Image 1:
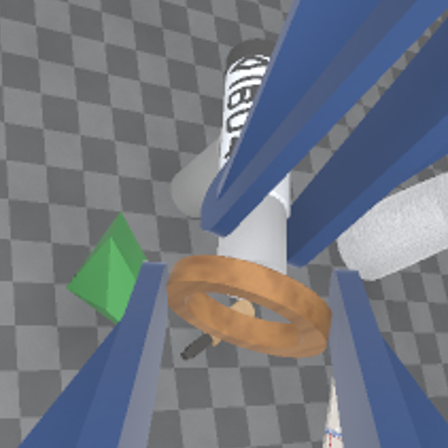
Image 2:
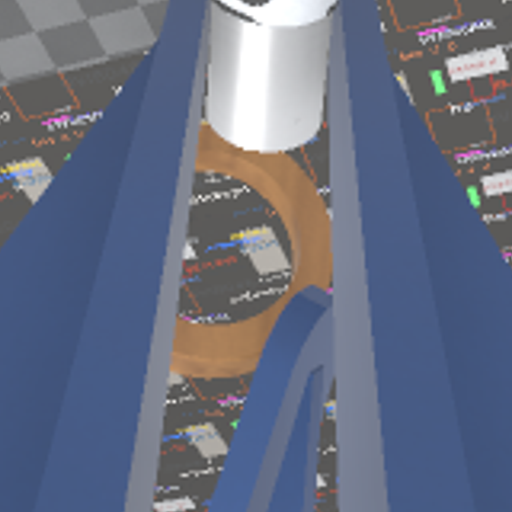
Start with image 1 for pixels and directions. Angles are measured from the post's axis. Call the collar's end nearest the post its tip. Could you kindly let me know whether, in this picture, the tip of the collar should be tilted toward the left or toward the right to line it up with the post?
The tip should be tilted toward the left.
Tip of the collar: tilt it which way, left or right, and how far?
16° to the left
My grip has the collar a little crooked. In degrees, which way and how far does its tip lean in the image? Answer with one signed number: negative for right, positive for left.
-16°
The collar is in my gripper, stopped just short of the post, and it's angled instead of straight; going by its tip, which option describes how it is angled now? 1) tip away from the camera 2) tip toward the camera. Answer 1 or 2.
2
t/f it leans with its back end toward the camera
false
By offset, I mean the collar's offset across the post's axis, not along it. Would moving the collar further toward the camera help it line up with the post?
No
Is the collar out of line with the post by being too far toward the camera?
Yes
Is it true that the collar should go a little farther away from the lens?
Yes
